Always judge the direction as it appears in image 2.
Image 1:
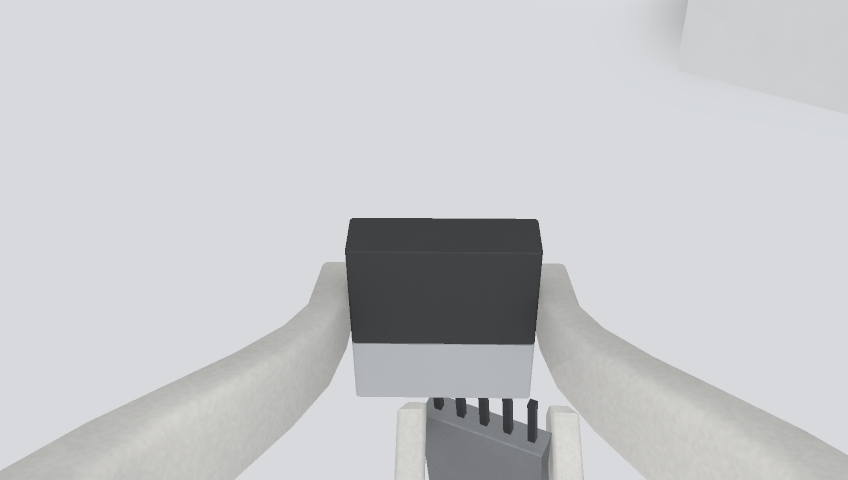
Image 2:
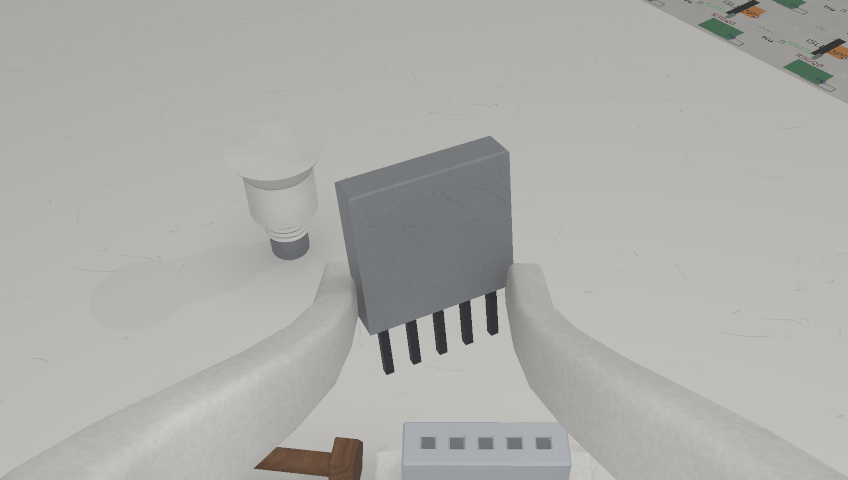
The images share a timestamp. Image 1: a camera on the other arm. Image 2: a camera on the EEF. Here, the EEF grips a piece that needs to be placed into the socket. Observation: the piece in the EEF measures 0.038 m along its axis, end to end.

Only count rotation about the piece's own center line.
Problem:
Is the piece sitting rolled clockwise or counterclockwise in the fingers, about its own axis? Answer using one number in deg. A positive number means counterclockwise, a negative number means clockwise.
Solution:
25
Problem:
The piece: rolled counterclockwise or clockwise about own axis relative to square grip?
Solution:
counterclockwise
